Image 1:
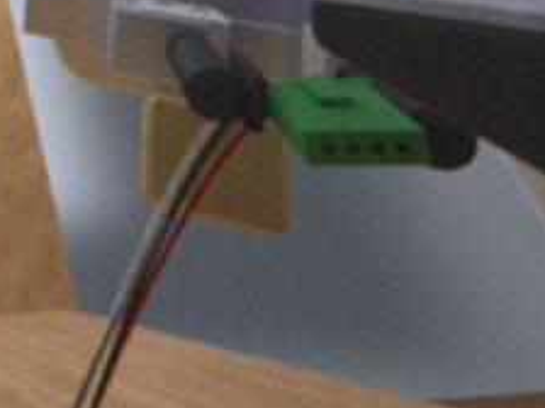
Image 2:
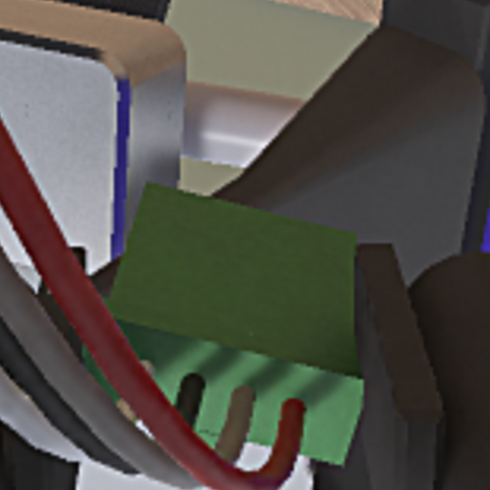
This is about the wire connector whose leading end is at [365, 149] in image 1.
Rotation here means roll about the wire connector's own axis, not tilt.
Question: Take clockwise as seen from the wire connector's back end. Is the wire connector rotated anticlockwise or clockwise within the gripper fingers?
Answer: Clockwise

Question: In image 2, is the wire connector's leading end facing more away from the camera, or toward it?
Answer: Away

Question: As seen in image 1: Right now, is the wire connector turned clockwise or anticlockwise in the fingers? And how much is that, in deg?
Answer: Anticlockwise, 14°

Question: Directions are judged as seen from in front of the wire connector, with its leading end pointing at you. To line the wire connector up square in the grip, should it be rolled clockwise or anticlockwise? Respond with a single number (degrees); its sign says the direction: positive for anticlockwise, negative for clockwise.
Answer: -14

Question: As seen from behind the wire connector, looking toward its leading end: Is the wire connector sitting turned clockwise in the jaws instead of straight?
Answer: Yes
